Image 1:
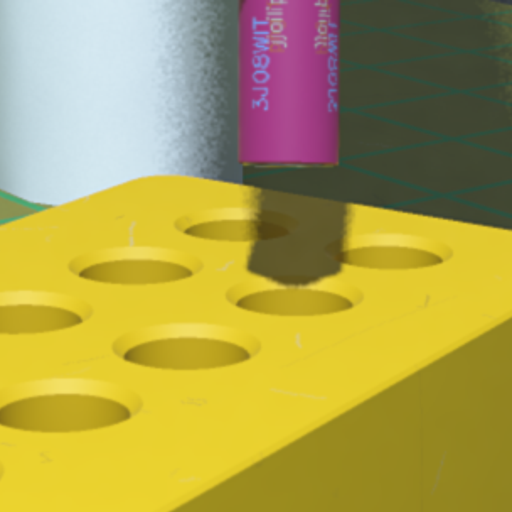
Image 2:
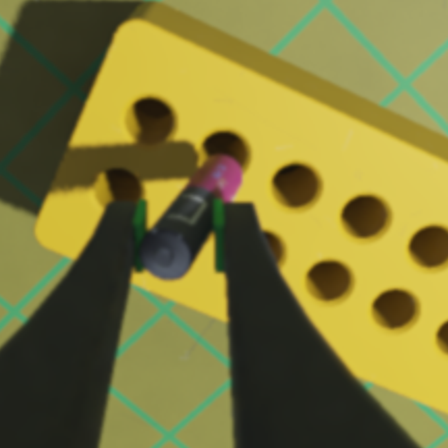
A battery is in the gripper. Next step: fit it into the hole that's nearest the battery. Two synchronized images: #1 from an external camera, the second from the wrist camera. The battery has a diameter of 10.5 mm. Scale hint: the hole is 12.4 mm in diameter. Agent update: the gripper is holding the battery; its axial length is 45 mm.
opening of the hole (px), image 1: [294, 295]
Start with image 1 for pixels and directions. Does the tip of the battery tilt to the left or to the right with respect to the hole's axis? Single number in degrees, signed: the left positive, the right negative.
0
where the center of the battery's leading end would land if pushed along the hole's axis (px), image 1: [287, 293]
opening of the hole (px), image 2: [223, 155]
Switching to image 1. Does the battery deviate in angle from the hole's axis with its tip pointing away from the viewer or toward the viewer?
toward
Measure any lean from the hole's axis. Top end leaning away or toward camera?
away
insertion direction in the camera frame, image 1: [-0.04, 0.94, 0.34]
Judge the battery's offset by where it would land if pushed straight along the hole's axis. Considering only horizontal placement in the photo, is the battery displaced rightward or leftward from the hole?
It's displaced leftward.
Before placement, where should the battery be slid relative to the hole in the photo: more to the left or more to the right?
It should be slid more to the right.
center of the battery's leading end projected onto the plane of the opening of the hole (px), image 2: [220, 158]
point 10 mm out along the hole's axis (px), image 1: [295, 203]
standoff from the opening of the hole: 13.8 mm
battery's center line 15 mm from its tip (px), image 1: [289, 20]
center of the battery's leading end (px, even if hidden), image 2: [221, 175]
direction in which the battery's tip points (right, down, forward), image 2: [0.25, -0.32, 0.91]
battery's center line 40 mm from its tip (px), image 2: [171, 246]
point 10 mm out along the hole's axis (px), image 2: [224, 167]
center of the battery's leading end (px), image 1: [288, 166]
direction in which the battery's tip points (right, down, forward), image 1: [-0.01, 1.00, 0.09]
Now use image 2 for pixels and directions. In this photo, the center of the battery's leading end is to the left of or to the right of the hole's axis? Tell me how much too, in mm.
left, 0.8 mm
